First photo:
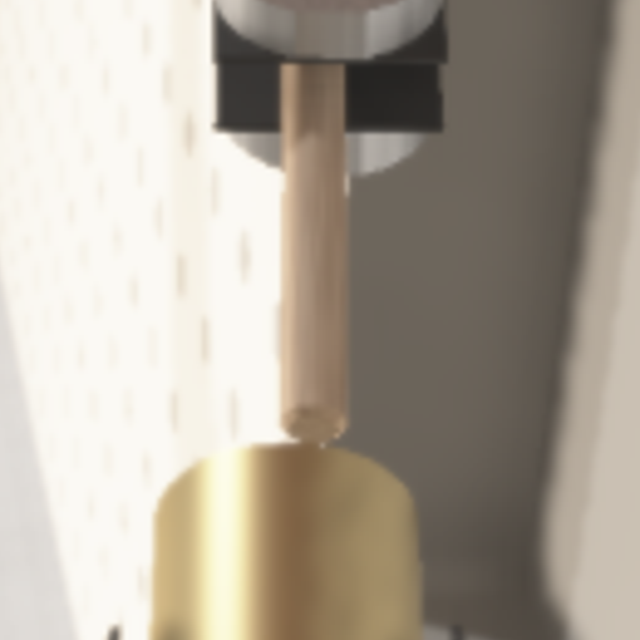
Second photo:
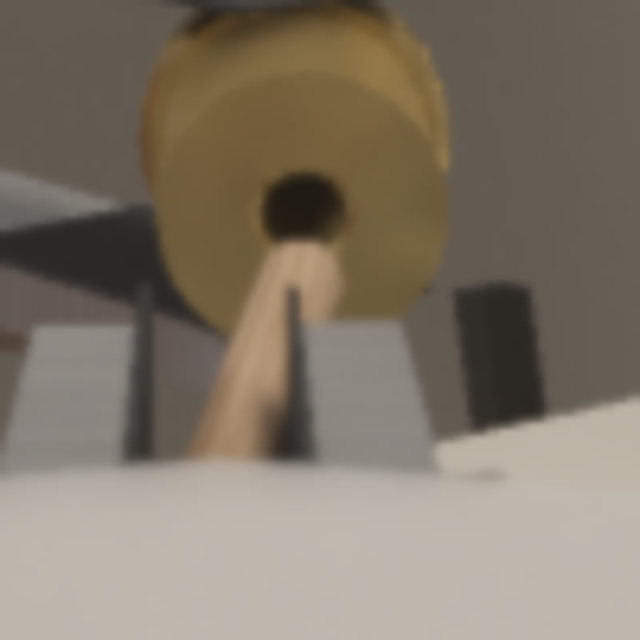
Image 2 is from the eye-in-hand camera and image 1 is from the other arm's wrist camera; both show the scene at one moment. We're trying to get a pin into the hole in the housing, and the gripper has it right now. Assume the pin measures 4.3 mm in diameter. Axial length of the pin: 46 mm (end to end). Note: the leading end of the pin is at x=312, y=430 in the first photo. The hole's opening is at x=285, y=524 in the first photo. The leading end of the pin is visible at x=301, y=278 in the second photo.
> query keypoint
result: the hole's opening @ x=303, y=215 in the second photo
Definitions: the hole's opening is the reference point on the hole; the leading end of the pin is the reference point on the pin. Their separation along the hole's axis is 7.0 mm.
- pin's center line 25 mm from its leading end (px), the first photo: x=314, y=119
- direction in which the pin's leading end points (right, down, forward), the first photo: [-0.01, 0.89, -0.46]
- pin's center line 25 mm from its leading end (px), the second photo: x=247, y=429
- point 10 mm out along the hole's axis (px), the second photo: x=308, y=261
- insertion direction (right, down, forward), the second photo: [-0.01, -0.28, 0.96]
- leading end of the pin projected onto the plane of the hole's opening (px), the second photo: x=298, y=244
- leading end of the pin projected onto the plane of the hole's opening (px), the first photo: x=313, y=521
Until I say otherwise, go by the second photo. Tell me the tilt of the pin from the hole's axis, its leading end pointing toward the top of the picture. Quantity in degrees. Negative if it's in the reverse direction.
0.6
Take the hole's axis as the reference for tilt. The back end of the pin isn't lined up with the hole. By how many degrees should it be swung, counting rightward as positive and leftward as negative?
+7.2°
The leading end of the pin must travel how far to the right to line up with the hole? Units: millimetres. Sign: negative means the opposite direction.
0.3
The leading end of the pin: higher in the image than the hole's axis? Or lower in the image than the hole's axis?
lower
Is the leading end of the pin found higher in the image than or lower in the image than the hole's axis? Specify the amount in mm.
lower, 1.7 mm
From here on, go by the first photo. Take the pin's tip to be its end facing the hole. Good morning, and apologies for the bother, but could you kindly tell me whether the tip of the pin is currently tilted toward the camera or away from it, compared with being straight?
Away
